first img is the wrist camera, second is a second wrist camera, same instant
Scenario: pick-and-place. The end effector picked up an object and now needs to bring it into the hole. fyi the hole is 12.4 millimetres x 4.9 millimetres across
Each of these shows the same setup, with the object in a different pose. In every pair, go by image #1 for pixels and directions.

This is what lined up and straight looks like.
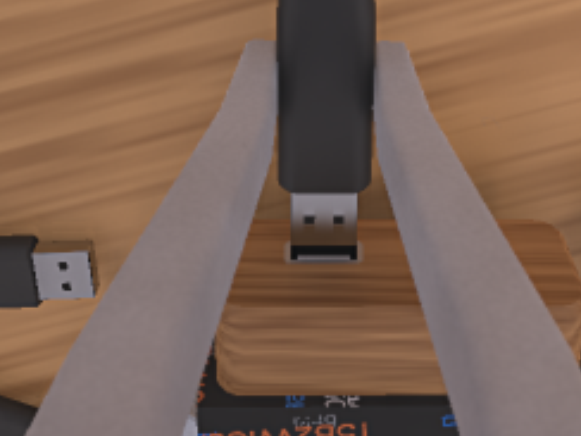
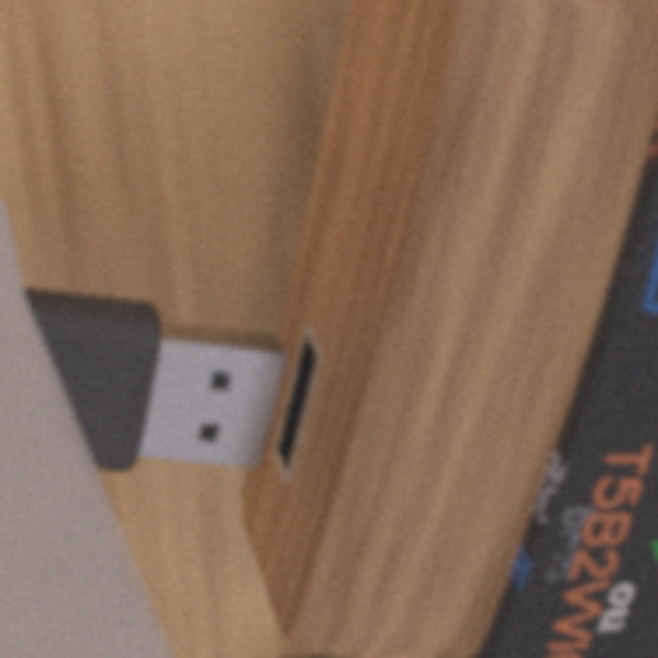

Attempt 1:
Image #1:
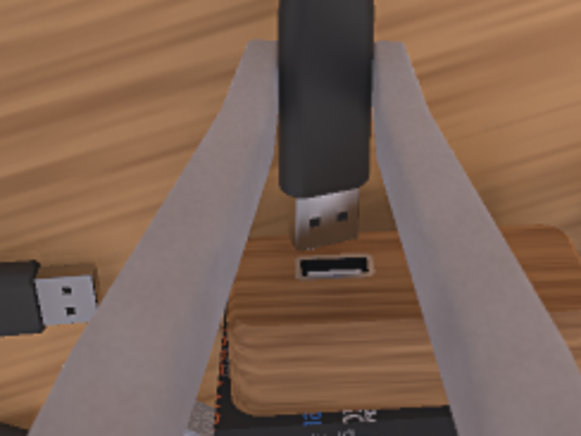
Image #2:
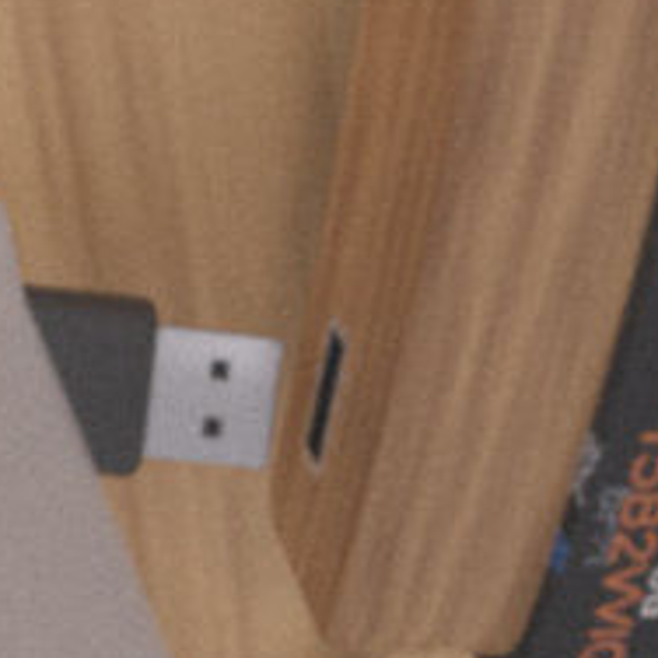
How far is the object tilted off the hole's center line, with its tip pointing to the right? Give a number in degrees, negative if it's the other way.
-1
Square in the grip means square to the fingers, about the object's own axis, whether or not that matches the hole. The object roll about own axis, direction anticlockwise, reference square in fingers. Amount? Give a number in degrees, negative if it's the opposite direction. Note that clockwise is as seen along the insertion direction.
20
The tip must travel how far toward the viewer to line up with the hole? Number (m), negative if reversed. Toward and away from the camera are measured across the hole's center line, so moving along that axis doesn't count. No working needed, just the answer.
0.0019
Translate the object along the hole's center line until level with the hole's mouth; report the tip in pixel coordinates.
(324, 260)
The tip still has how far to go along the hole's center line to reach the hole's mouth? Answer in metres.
0.0046 m

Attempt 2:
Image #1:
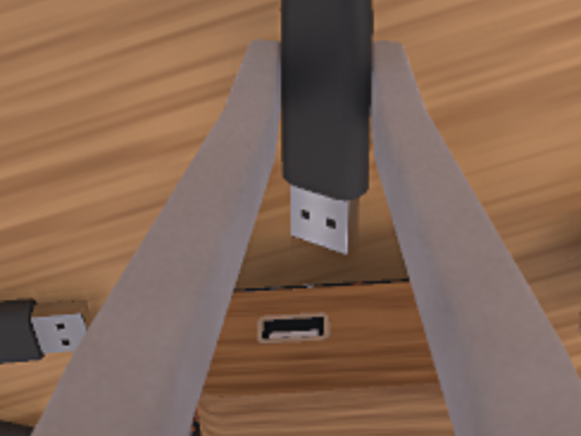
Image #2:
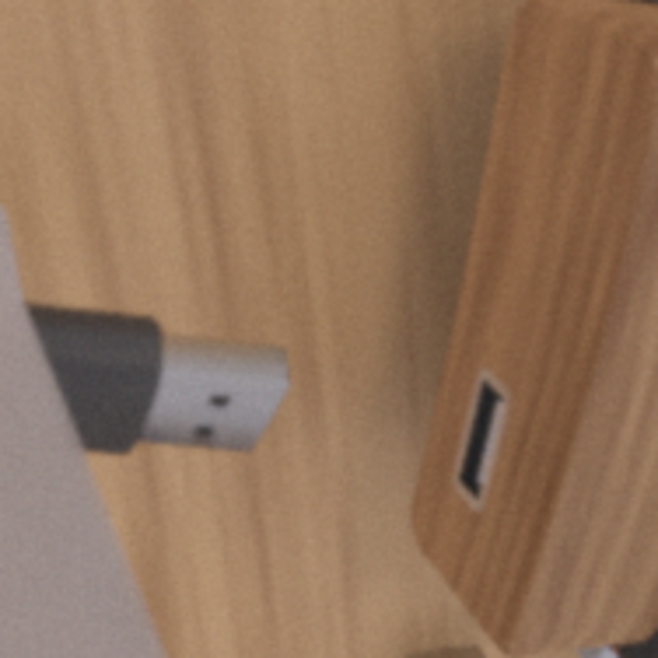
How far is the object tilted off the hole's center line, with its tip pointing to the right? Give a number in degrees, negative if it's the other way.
-4
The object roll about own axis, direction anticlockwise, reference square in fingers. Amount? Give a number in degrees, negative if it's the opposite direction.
-30
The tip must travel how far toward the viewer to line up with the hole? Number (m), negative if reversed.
-0.0048
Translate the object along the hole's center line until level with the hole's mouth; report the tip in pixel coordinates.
(330, 342)
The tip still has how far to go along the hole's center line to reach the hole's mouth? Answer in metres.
0.0275 m
